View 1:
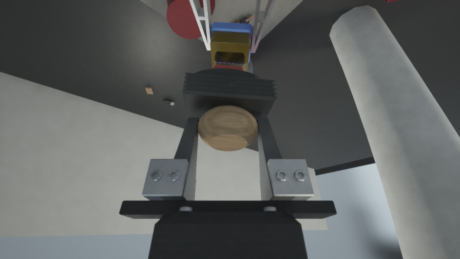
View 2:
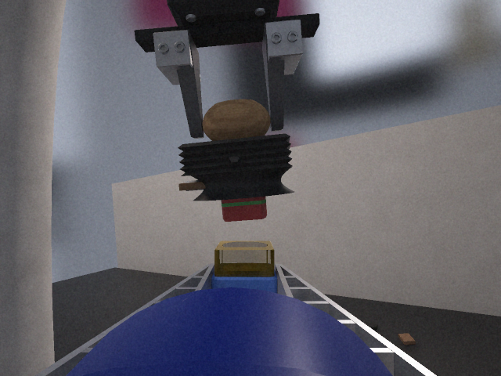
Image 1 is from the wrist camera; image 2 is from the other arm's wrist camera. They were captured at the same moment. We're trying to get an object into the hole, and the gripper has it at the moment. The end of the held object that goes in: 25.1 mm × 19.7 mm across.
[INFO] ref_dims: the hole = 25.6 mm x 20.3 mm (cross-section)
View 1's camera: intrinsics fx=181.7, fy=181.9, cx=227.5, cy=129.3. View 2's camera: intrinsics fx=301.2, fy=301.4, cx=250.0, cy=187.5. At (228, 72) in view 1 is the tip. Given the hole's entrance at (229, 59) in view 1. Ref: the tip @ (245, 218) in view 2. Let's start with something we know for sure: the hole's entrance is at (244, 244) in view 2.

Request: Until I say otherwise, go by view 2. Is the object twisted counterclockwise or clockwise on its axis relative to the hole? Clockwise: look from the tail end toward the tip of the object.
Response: clockwise
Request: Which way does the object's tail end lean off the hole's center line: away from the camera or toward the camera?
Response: toward
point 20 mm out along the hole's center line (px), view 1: (227, 77)
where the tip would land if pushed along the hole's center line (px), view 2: (245, 244)
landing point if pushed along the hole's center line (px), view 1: (229, 59)
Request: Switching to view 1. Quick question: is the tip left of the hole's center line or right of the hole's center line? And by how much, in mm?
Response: left, 0.2 mm
